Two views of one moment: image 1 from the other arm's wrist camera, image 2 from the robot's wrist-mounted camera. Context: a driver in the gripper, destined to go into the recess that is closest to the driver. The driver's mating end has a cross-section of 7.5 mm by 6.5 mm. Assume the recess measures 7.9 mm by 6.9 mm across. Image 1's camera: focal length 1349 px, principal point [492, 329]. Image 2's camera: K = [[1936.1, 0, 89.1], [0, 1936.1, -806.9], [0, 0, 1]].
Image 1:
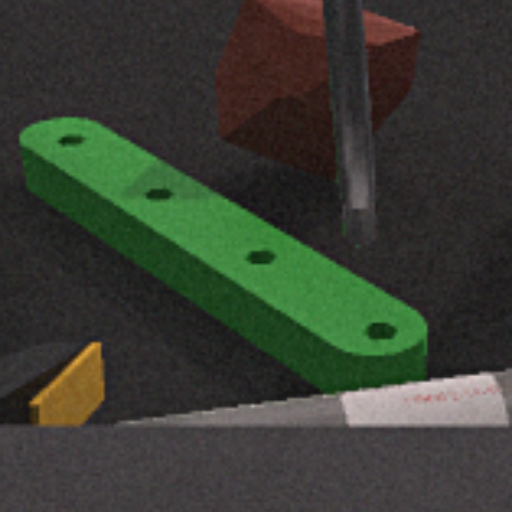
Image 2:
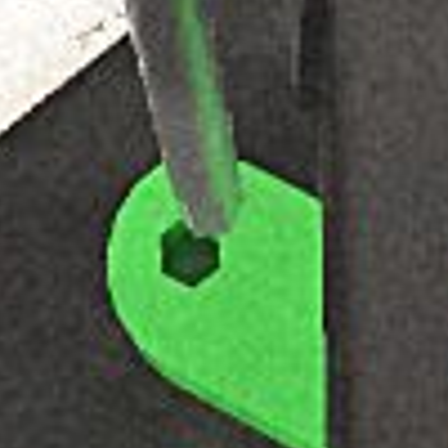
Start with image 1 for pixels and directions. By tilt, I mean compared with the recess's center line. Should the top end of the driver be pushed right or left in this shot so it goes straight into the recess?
Right.
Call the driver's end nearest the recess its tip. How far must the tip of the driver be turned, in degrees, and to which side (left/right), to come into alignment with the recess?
3 degrees, left
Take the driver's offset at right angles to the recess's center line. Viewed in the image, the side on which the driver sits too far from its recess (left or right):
Left
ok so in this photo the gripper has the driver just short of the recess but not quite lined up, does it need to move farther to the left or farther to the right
farther to the right
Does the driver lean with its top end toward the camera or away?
toward
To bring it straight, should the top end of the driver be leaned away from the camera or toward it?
Lean it 7 degrees away from the camera.
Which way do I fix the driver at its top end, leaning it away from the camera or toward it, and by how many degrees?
Away from the camera, 7°
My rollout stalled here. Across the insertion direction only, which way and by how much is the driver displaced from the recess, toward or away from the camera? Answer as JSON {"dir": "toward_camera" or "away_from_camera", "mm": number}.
{"dir": "away_from_camera", "mm": 1}
